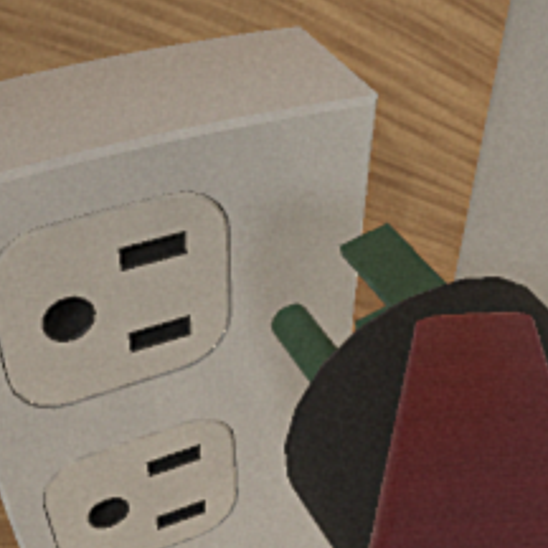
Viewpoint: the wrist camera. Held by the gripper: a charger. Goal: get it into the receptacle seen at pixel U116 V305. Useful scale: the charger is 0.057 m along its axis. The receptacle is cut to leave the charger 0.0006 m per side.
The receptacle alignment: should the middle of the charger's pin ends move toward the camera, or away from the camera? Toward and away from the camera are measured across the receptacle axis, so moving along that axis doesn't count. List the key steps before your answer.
Tip at (331, 295), receptacle at (116, 305)
Gap along the axis ≈ 10.7 mm
Pushed straight in, it lands at (293, 245)
Its miss has a component of 45.3 px away from the camera
Scale that way ≈ 6.14 px/mm
Offset = 45.3 / 6.14 = 7.4 mm
Final answer: Toward
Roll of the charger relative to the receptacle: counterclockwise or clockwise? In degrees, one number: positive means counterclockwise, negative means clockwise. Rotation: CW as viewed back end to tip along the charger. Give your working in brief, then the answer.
Across its tip, its midline runs from (269, 327) to (391, 265)
Matched to the receptacle, that would run from (268, 314) to (391, 277)
So it's rolled about 14° counterclockwise
Final answer: 14
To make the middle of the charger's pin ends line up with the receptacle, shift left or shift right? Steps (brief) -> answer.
Tip at (331, 295), receptacle at (116, 305)
Gap along the axis ≈ 10.7 mm
Pushed straight in, it lands at (293, 245)
Its miss has a component of 183.1 px right
Scale that way ≈ 8.33 px/mm
Offset = 183.1 / 8.33 = 22.0 mm
Final answer: Left
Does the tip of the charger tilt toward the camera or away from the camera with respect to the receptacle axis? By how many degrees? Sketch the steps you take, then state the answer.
If it were straight, the charger would be seen about 47° from end-on
It's seen about 48° from end-on
Its back end leans 48 - 47 = 1° away from the camera, so its tip points toward the camera
Final answer: 1 deg toward
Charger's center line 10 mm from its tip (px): (374, 347)
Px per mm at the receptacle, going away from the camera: 6.4
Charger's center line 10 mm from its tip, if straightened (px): (372, 348)
